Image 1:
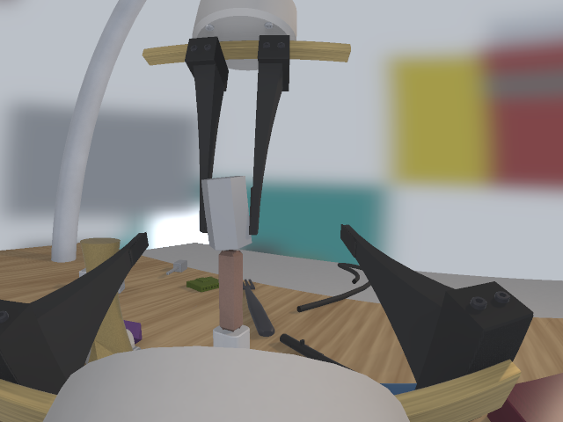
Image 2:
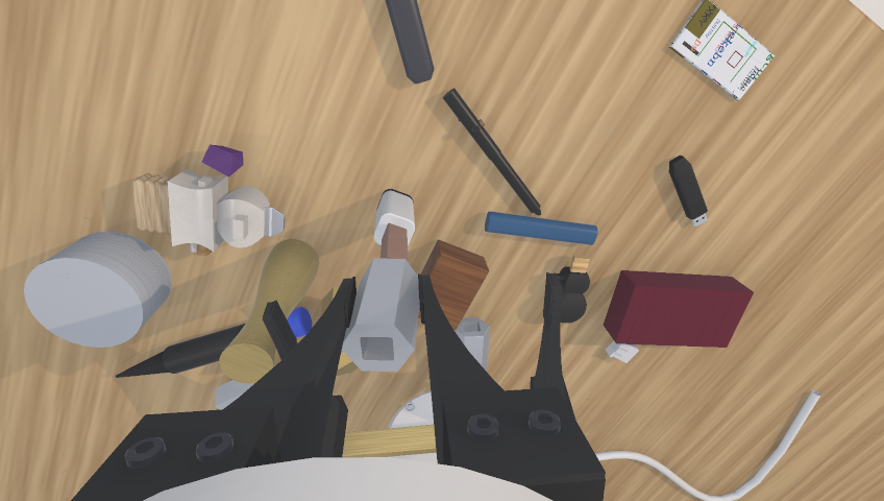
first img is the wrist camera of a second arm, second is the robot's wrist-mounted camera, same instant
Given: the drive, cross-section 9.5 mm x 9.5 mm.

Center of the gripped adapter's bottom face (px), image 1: (230,244)
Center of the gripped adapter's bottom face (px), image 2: (391,280)
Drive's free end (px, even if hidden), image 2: (393,280)
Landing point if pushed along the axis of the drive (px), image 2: (391,276)
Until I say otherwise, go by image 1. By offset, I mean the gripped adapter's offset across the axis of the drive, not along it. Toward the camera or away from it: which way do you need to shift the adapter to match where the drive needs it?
Toward
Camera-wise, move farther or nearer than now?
Nearer
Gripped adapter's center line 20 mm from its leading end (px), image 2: (384,316)
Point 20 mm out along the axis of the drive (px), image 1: (231,212)
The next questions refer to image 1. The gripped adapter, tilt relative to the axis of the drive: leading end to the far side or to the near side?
Far side
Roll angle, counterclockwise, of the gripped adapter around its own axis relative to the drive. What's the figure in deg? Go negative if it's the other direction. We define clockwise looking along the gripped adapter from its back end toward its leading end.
23
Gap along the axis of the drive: 2.8 mm
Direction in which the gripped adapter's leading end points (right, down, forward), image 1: [0.08, 0.98, 0.16]
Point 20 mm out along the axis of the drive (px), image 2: (392,309)
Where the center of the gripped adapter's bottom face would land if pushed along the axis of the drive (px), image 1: (230,250)
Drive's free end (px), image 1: (230,250)
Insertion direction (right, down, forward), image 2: [-0.09, -0.44, 0.89]
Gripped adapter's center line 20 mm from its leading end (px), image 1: (225,206)
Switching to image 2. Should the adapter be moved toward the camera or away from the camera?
away from the camera
